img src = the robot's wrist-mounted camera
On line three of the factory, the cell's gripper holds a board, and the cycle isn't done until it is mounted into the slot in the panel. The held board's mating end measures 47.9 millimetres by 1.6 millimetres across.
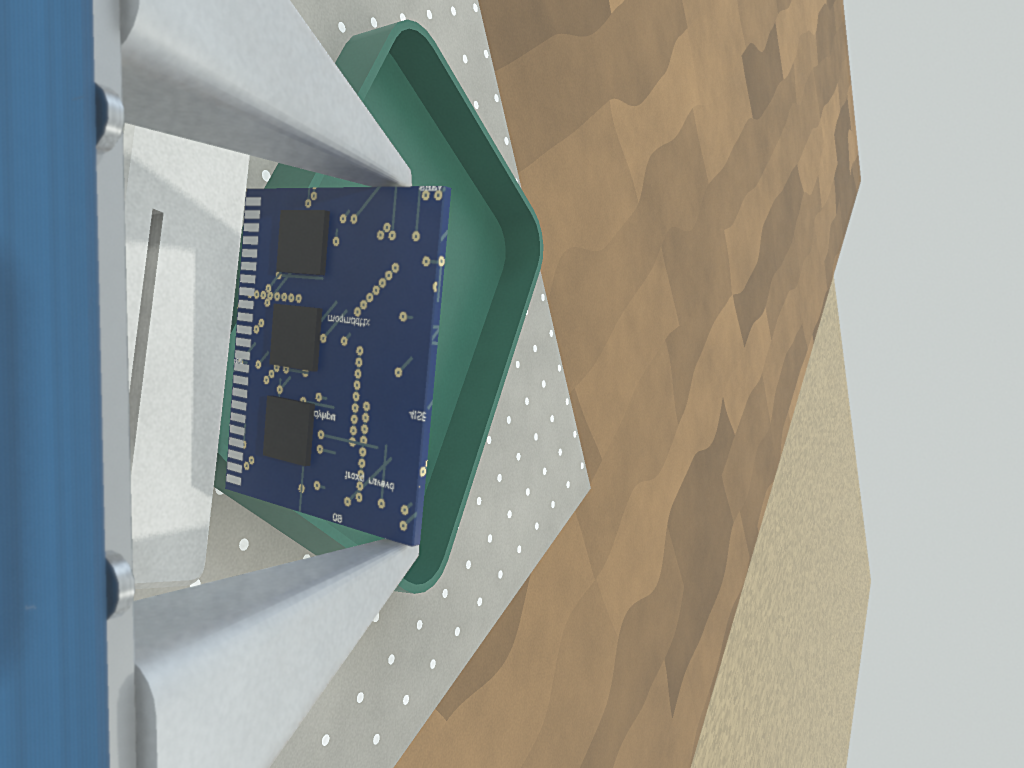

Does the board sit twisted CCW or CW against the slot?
It sits twisted 10° CCW.
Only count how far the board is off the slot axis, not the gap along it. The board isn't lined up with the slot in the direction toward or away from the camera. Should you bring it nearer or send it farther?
Nearer
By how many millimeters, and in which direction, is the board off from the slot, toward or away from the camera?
3 mm away from the camera
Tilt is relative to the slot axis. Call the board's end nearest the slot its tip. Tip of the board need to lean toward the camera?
Yes
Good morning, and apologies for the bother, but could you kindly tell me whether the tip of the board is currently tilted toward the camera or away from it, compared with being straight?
Away
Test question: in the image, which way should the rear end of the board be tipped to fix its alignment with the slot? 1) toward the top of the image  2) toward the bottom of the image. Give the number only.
1
